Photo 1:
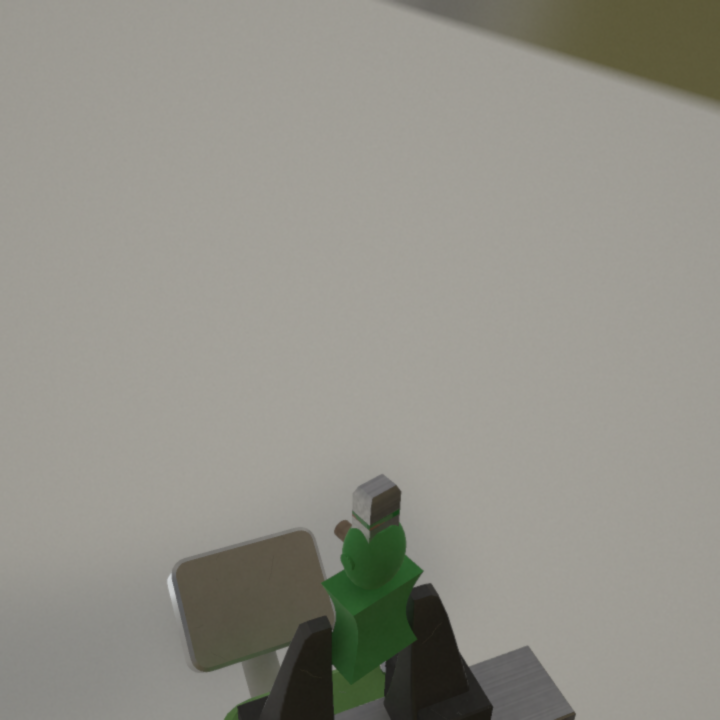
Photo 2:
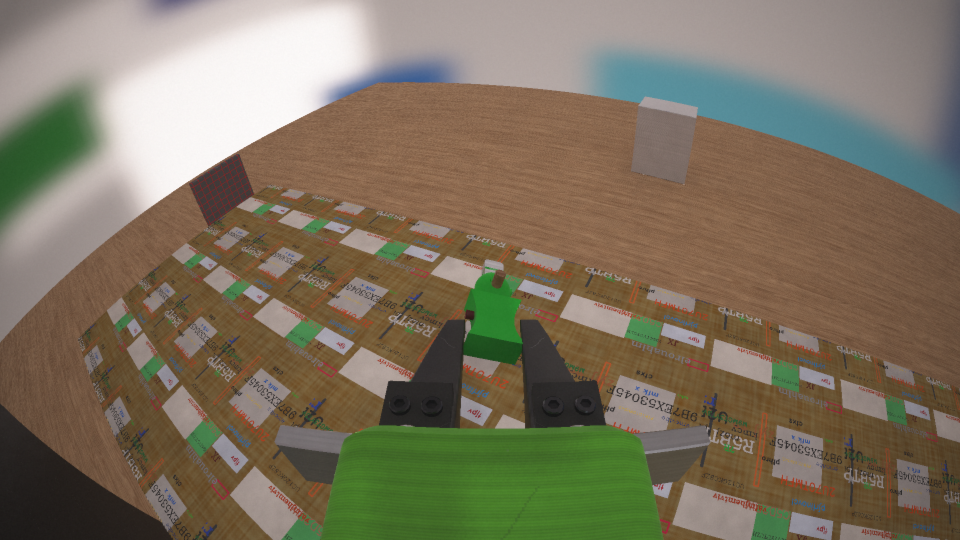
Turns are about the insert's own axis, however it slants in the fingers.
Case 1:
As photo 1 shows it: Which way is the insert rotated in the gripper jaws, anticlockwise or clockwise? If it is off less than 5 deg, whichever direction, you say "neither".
Anticlockwise
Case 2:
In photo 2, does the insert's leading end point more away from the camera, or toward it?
Away
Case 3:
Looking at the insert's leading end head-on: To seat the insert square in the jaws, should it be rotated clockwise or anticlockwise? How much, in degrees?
Clockwise, 17 deg
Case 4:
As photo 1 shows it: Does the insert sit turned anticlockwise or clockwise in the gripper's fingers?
Anticlockwise
